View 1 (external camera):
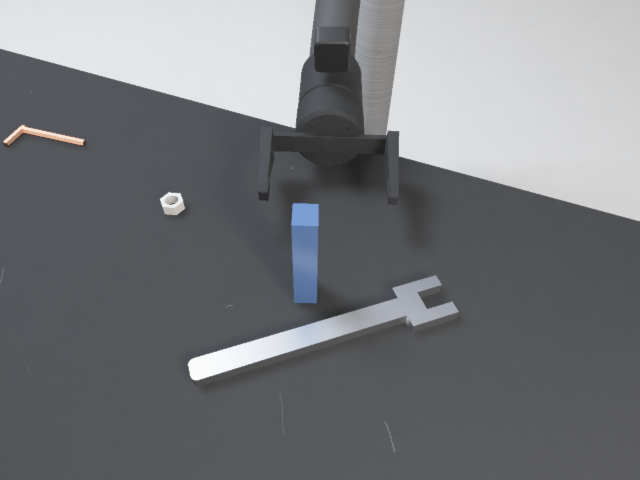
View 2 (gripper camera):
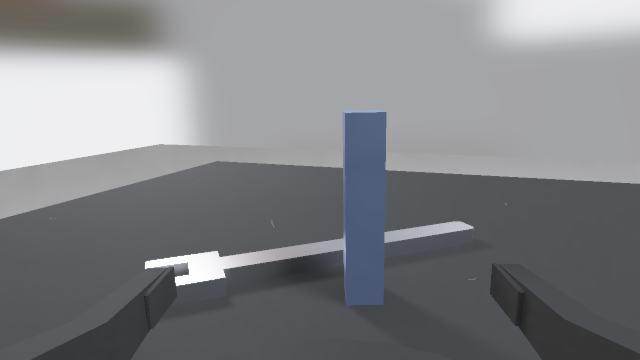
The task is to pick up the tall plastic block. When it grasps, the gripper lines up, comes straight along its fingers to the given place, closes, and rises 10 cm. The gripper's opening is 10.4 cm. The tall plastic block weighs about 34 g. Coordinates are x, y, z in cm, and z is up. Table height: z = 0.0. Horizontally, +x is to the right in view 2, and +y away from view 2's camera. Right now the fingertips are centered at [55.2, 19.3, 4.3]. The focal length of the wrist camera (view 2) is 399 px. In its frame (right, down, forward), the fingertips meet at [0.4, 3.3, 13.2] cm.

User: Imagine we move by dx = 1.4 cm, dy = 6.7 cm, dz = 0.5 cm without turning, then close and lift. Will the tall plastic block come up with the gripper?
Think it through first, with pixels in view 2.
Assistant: Open fingertips: [250, 209] and [461, 206]
Their height above the table: 4.7 cm
Way in: clear.
The fingers overlap it by 1.0 cm from their tips.
Width at the pads: 1.8 cm
Once gripped, the pads press on it head-on.
Weight: about 34 g
Center of mass: [362, 207]
The pads can hold that.
Answer: Yes
